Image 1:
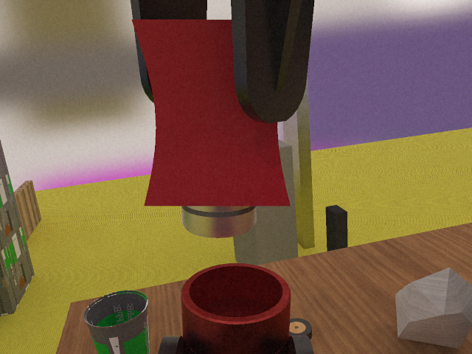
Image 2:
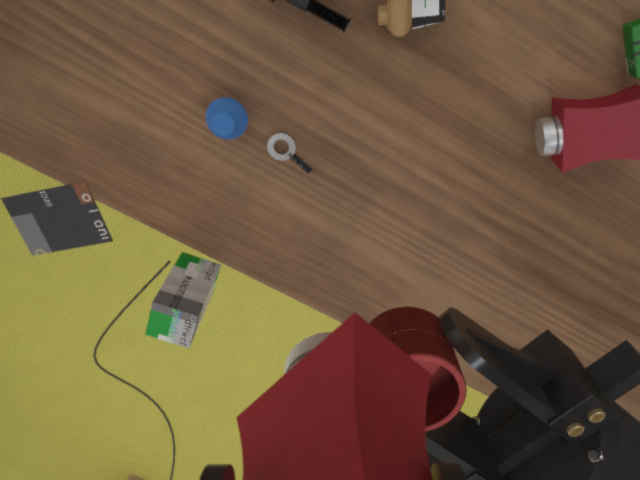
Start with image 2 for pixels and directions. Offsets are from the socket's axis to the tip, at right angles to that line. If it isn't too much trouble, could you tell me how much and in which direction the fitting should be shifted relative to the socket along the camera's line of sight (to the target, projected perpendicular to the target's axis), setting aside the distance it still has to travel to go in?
18.0 mm away from the camera
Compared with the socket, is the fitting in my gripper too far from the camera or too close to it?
It's too close to the camera.
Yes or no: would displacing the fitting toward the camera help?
No
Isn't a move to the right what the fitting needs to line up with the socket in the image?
Yes
